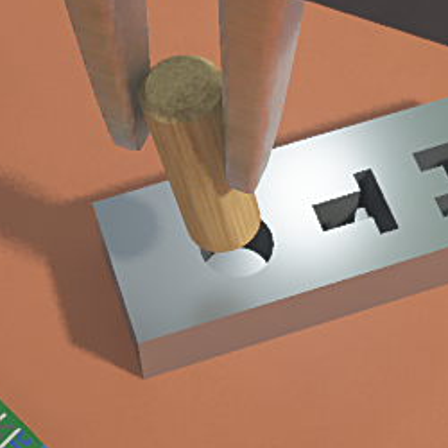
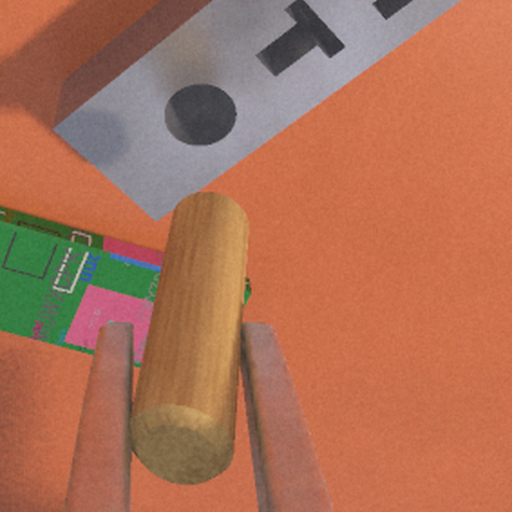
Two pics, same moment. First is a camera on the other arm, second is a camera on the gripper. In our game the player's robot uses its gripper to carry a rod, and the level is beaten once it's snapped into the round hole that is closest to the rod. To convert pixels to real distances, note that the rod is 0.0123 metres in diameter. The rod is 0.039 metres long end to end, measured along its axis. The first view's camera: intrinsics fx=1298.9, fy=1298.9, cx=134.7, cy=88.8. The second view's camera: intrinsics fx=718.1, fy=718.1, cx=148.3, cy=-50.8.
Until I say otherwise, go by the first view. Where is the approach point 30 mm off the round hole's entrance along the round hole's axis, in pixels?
(236, 158)
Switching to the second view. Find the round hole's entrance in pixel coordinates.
(200, 115)
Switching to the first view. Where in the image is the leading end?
(224, 223)
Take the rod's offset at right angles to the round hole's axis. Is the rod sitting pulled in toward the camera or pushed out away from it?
Pulled in toward the camera, 6 mm.
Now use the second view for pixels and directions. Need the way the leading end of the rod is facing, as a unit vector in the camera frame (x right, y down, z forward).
[0.18, -0.35, 0.92]
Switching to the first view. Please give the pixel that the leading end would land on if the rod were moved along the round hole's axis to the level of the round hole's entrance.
(225, 274)
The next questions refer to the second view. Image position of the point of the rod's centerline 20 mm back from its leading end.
(197, 318)
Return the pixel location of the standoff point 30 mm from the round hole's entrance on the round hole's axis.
(214, 231)
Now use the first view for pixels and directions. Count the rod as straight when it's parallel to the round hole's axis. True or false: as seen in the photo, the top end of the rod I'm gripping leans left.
True
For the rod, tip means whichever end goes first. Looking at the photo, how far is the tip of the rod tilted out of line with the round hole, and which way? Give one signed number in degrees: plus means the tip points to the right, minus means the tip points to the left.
9.4°
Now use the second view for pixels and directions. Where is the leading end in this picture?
(211, 217)
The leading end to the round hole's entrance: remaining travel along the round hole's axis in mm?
19 mm
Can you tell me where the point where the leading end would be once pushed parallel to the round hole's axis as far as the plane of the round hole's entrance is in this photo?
(202, 145)
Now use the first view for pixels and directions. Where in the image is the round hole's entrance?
(236, 243)
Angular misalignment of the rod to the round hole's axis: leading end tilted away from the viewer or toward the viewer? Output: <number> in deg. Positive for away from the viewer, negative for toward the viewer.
-3.7
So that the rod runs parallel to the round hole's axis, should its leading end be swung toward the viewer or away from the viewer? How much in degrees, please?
3.7 degrees away
